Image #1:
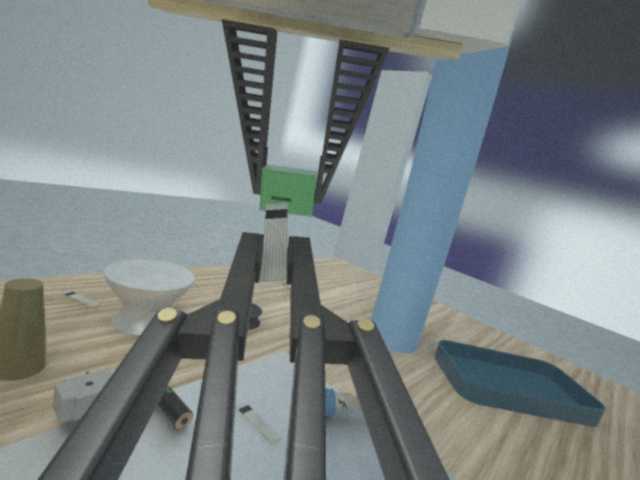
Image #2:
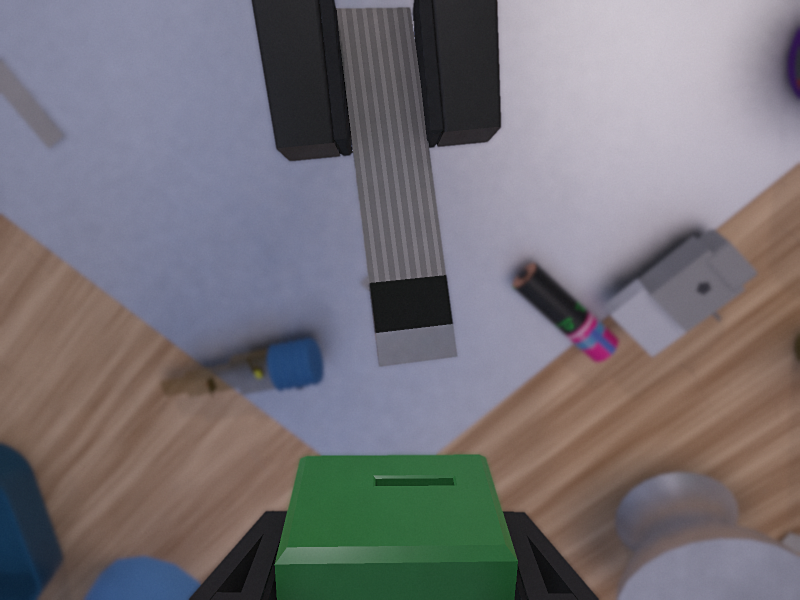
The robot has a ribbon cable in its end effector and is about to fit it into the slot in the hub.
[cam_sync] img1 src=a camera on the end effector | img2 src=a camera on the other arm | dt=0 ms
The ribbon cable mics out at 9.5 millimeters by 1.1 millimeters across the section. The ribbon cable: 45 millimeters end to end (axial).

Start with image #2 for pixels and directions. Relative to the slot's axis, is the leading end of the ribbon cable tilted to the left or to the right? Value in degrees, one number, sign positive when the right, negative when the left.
9
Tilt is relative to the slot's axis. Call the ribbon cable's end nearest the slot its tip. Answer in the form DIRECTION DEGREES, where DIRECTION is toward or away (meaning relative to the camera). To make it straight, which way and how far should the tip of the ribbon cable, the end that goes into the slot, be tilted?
away 22
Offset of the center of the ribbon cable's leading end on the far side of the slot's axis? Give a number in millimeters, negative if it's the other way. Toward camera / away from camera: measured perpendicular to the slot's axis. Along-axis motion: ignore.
-1.4
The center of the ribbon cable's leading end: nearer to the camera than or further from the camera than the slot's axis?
Nearer
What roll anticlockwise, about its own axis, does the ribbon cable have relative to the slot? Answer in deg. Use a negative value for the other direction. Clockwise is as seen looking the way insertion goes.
10
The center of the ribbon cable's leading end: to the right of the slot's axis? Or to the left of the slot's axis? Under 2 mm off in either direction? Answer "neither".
neither
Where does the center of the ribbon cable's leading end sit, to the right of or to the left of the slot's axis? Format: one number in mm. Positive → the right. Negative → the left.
0.2
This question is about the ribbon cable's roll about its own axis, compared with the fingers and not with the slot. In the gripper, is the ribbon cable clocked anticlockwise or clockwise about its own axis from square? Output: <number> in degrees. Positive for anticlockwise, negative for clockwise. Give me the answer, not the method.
10
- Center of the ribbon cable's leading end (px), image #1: (276,204)
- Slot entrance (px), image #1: (281,199)
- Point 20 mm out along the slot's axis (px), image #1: (276,209)
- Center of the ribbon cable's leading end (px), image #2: (418,362)
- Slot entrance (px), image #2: (414,480)
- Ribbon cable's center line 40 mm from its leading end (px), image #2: (377,43)
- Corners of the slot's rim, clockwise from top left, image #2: (375,476), (453,476), (454,484), (375,484)
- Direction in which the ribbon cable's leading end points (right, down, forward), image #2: [0.13, 0.99, -0.09]
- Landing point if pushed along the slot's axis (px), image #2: (415,486)
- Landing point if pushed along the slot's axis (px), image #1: (281,196)
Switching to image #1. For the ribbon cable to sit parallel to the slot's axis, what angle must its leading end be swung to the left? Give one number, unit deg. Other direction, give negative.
-4
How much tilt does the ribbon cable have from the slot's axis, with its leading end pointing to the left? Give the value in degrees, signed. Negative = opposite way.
4
